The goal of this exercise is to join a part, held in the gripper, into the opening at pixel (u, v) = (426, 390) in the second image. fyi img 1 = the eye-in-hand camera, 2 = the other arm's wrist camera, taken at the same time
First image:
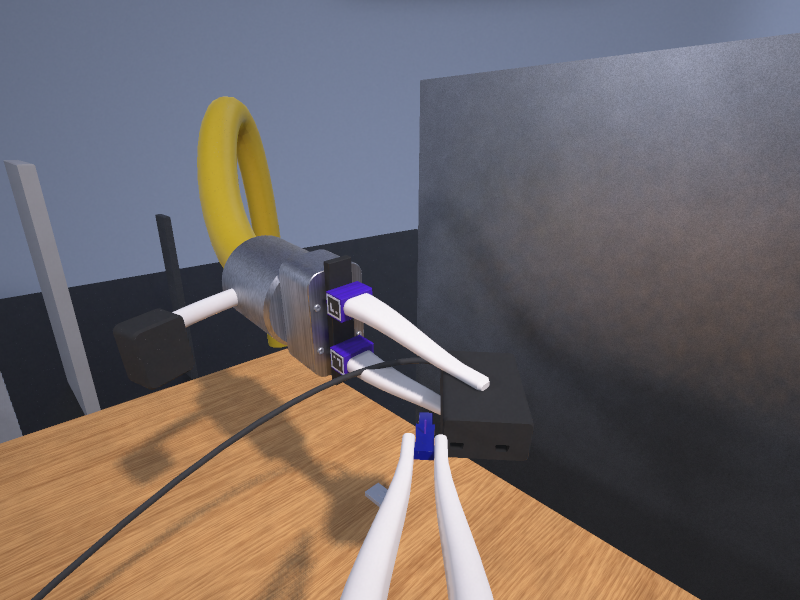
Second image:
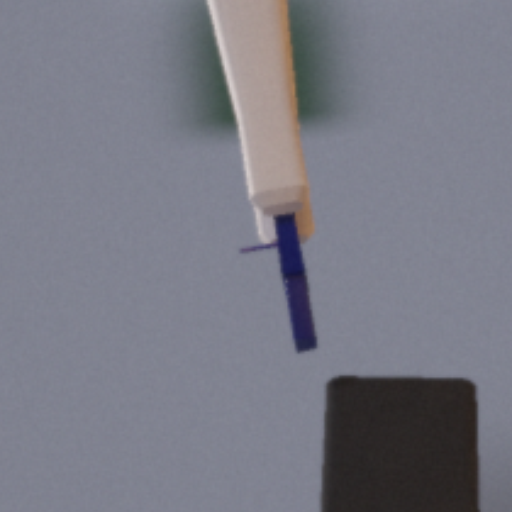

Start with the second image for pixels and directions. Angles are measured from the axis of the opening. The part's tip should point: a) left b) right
a

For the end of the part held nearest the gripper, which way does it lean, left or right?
left

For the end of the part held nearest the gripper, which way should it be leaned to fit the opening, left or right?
right

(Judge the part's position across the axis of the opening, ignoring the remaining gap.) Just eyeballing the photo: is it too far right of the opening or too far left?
It's too far left.

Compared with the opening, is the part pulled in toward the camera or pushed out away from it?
Pulled in
